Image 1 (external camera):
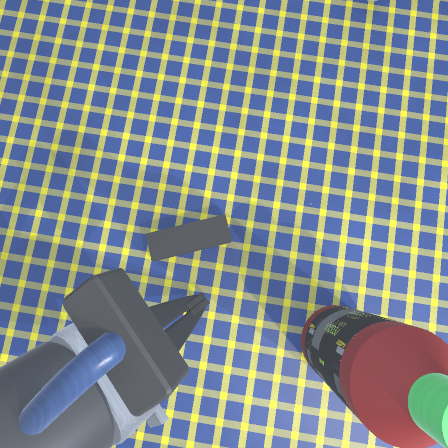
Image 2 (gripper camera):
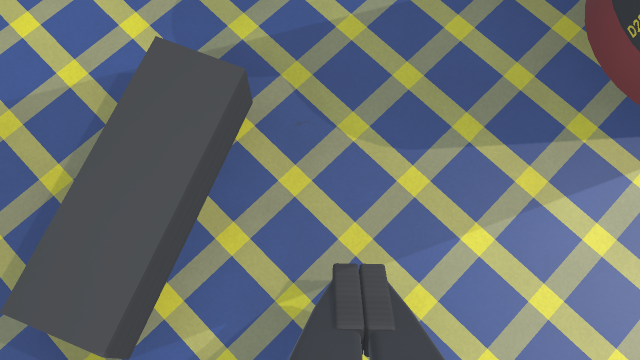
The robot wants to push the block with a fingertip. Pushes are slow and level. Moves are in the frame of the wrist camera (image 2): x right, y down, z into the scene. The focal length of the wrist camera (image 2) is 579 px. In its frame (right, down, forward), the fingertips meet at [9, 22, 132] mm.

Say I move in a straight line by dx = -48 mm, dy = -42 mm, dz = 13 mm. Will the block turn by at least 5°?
Yes
